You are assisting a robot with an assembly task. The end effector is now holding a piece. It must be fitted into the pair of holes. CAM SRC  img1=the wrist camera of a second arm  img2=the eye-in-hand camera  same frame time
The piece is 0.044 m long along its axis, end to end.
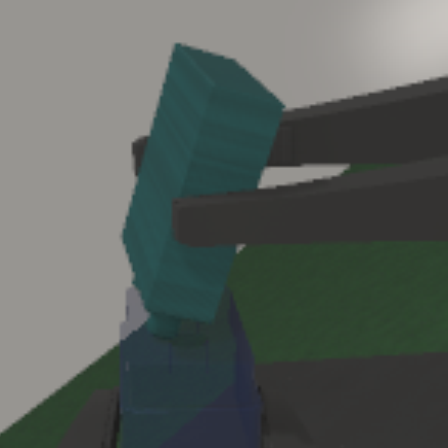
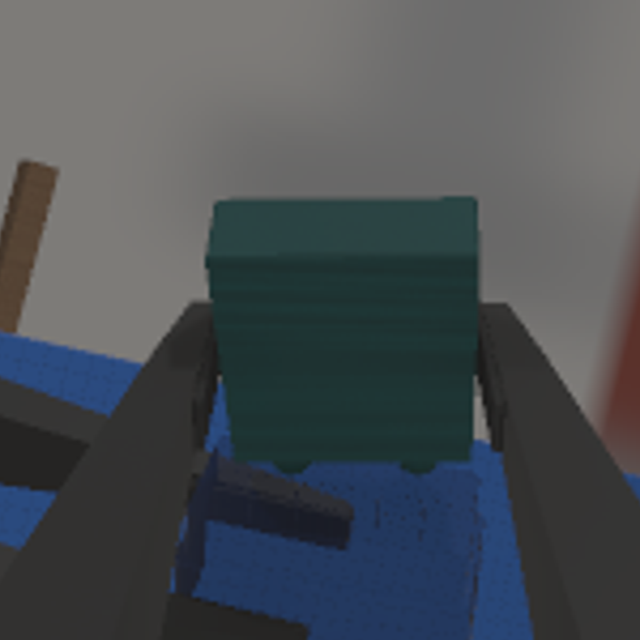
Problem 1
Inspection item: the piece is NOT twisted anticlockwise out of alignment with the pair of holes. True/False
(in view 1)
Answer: False

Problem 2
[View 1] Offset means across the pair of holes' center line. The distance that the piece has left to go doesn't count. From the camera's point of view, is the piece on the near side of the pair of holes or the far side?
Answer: The far side.

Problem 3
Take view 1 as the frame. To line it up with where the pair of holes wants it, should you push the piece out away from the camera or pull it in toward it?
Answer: Pull in

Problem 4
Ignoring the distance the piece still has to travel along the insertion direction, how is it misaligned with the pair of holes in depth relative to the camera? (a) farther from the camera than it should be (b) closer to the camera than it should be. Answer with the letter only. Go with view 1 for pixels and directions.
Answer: a

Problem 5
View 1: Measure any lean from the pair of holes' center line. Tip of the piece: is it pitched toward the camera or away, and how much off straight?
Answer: Away, 3°

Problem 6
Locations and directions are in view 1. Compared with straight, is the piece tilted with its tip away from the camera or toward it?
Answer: It's tilted with its tip away from the camera.

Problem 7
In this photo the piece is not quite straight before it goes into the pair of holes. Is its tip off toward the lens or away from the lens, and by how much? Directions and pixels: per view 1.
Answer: Away from the lens, 3°

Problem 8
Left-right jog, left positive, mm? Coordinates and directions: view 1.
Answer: -5.7 mm

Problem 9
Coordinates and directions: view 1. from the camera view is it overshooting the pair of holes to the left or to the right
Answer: to the left

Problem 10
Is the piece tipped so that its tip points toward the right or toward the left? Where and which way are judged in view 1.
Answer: Its tip points toward the left.

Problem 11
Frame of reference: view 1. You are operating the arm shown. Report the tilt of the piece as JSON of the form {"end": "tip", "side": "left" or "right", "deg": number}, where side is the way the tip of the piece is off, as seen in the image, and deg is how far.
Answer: {"end": "tip", "side": "left", "deg": 16}

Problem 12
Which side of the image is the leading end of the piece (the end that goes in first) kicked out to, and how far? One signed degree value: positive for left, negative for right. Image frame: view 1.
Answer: 16°
